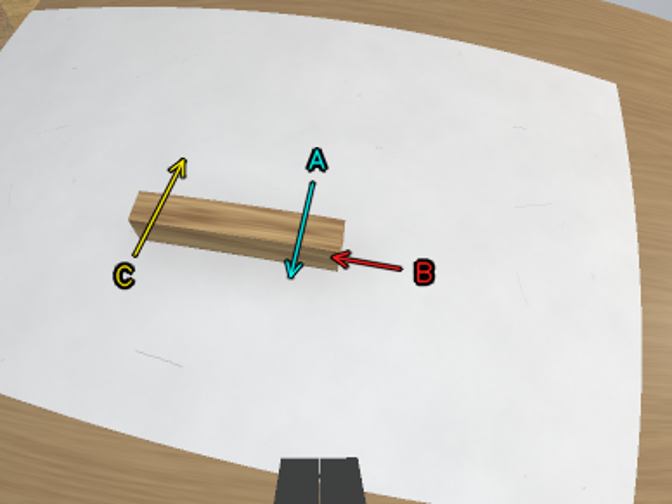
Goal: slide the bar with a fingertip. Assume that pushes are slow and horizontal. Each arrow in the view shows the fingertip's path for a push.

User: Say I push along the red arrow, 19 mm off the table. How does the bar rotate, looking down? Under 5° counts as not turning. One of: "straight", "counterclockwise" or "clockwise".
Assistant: straight
